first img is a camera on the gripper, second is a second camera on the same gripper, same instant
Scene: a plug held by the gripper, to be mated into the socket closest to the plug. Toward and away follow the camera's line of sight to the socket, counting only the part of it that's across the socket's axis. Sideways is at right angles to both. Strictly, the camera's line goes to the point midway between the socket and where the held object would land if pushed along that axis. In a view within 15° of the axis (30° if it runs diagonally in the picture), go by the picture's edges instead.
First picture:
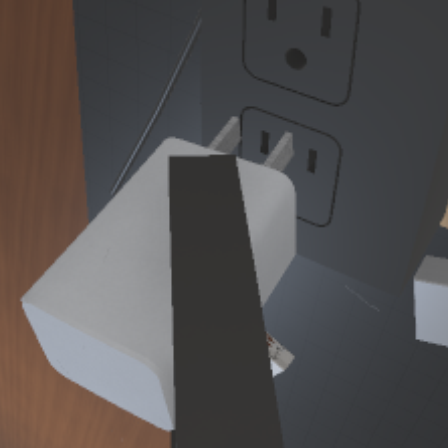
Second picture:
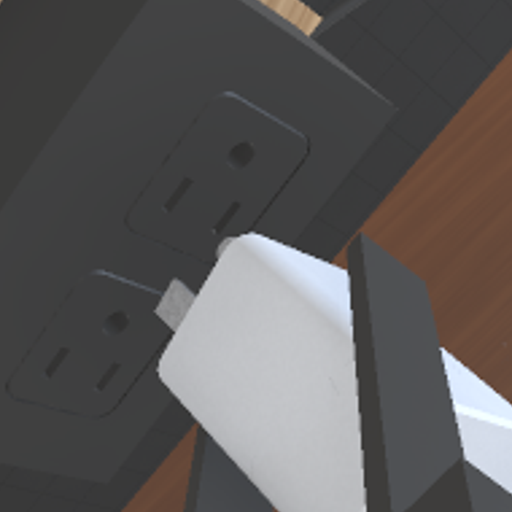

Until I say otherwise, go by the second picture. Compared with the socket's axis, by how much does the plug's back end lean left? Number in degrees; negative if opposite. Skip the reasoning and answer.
-5
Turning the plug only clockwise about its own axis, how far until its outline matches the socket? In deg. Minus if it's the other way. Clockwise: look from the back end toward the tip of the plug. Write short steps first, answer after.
Across its tip, its midline runs from (185, 319) to (234, 236)
Matched to the socket, that would run from (183, 319) to (236, 236)
So it's rolled about 3° counterclockwise
Answer: +3
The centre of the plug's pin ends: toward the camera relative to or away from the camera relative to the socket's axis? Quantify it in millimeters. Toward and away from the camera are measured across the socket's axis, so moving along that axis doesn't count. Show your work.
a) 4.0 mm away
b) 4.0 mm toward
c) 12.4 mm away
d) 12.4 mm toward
The second picture: tip at (209, 278), socket at (220, 183)
The first picture: tip at (264, 151), socket at (286, 168)
Let g be the gap along the axis, d the offset away from the second picture's camera, and s the offset to the right in the second picture
s ≈ -11.8 mm
In the second picture it looks 10.3 mm out along the axis: 0.72 g + 0.69 d + 0.03 s = 10.3
In the first picture it looks -6.0 mm across the axis (right is positive): -0.99 d + 0.17 s = -6.0
Solving: g = 10.9 mm, d = 4.0 mm
Answer: a
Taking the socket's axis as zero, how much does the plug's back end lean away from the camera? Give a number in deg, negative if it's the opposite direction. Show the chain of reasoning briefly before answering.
Tip at (209, 278)
30 mm back along its center line: (312, 375)
If it were straight, that would be at (307, 394)
The difference has a component of 10.0 px toward the camera
At about 3.73 px/mm, that's 10.0 / 3.73 = 2.7 mm
Its back end leans asin(2.7 / 30) = 5° that way, so its tip points away from the camera
Answer: -5
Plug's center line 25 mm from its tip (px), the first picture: (207, 230)
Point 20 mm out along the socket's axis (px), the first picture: (242, 217)
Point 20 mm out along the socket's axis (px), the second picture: (282, 250)
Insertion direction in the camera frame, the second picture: [-0.52, -0.62, 0.59]
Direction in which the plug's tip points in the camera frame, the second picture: [-0.54, -0.53, 0.66]
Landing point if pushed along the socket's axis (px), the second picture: (179, 241)
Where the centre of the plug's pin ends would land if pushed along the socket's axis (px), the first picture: (288, 126)
